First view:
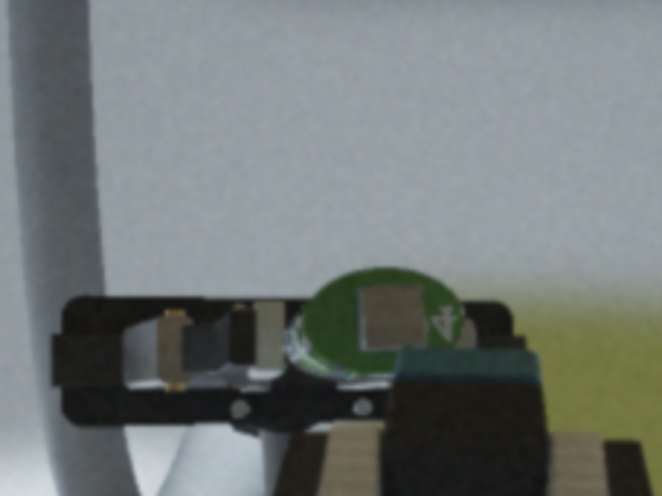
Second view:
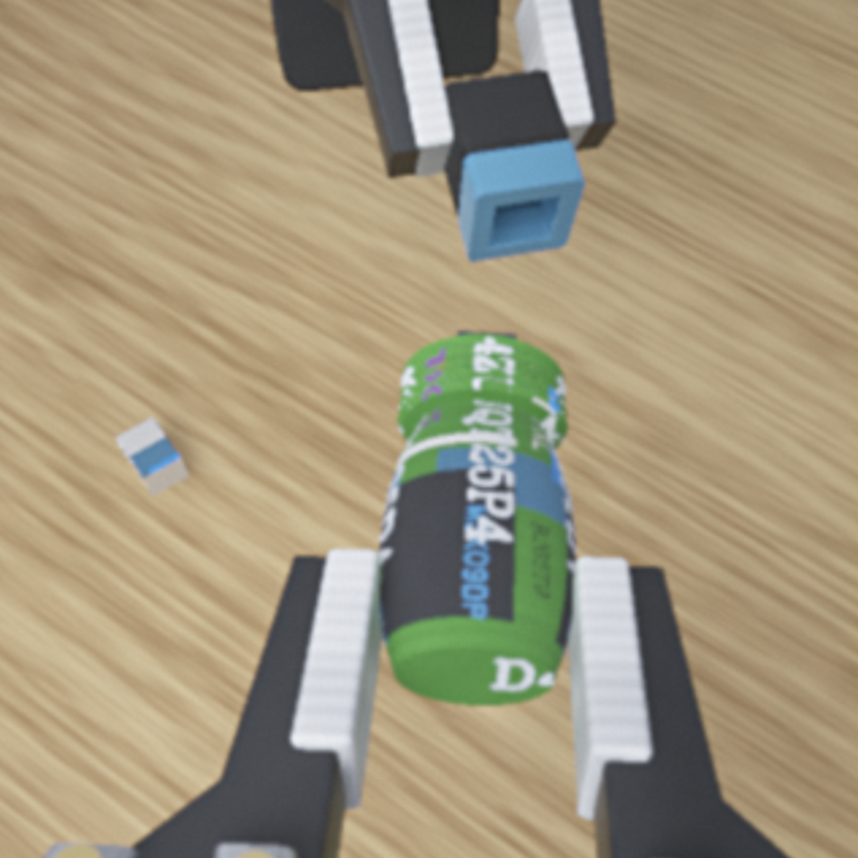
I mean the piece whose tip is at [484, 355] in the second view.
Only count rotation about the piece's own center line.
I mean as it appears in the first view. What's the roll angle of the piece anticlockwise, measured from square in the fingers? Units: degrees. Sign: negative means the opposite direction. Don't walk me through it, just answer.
3
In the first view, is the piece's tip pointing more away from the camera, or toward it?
Toward
